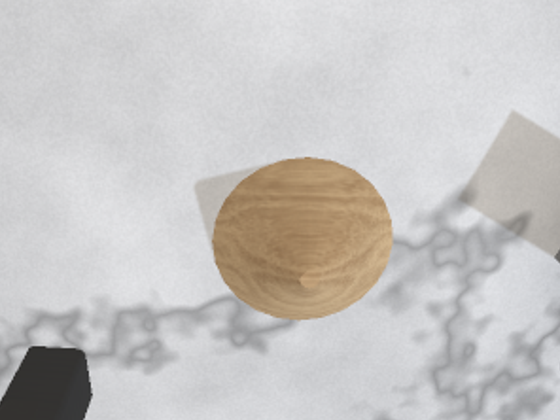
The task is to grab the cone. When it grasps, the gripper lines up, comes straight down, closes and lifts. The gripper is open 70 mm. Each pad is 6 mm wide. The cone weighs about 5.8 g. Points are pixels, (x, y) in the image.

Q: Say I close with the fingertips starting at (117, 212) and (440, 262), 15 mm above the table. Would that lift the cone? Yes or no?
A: No
